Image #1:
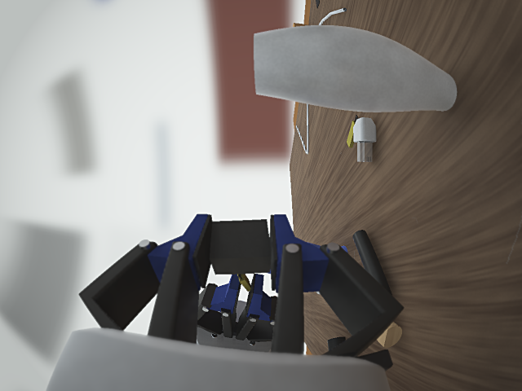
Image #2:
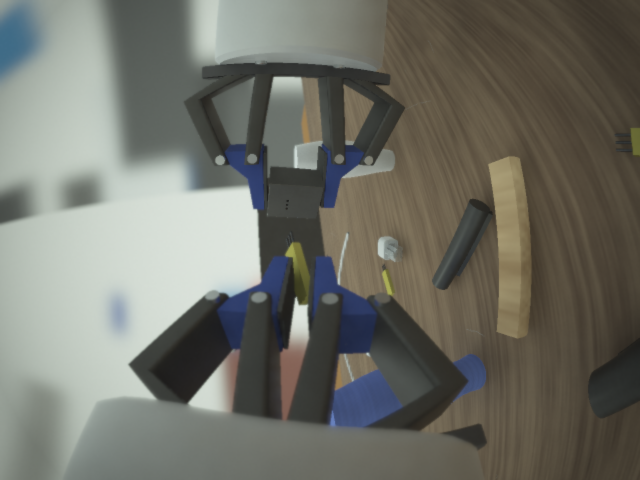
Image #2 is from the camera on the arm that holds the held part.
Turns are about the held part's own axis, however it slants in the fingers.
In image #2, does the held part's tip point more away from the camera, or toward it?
away
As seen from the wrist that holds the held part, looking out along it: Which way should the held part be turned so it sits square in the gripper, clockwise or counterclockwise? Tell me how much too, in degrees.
28 degrees counterclockwise
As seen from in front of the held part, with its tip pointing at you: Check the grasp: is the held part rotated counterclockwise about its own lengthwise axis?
yes
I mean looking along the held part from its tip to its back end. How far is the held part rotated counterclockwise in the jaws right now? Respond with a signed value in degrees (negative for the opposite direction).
28
